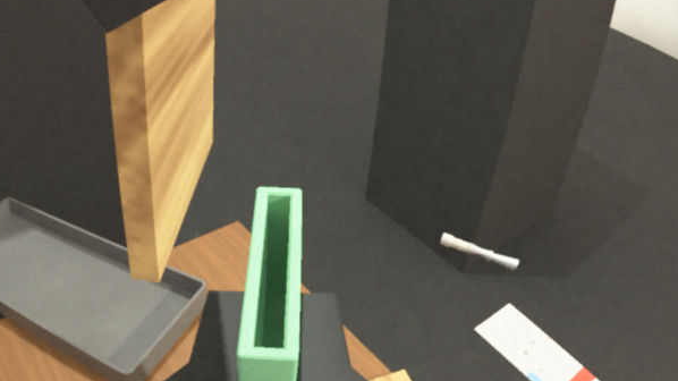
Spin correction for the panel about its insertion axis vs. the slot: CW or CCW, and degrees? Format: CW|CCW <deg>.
CCW 3

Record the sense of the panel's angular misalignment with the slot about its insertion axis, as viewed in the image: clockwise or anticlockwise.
clockwise

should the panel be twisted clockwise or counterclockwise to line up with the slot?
counterclockwise

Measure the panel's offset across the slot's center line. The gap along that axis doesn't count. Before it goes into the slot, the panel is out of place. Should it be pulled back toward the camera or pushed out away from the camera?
Pulled back

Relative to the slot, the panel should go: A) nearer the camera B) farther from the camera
A

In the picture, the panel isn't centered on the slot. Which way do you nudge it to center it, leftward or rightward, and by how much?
Rightward, 19.5 mm

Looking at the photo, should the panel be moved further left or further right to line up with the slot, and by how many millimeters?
Further right, 19.5 mm

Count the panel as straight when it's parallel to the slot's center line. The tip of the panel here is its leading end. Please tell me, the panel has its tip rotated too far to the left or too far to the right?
Too far to the left.

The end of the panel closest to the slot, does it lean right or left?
It leans left.
